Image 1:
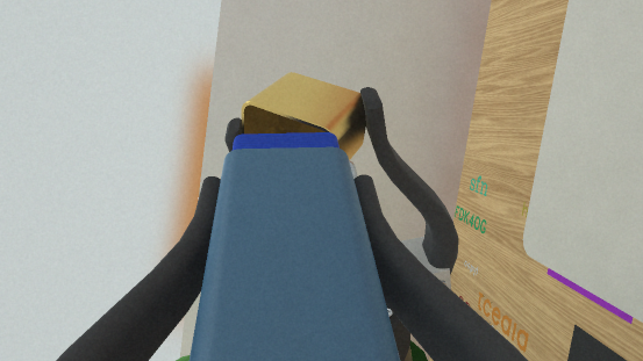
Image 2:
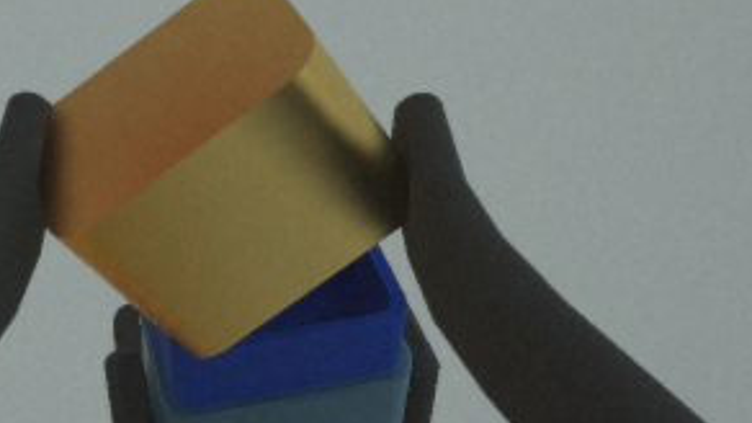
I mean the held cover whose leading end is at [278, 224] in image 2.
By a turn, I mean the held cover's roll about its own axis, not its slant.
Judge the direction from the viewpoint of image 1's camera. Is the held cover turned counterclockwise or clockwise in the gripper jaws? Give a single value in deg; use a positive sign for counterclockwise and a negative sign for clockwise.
-20
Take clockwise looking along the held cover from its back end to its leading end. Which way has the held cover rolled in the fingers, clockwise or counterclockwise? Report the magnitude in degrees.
counterclockwise, 20 degrees
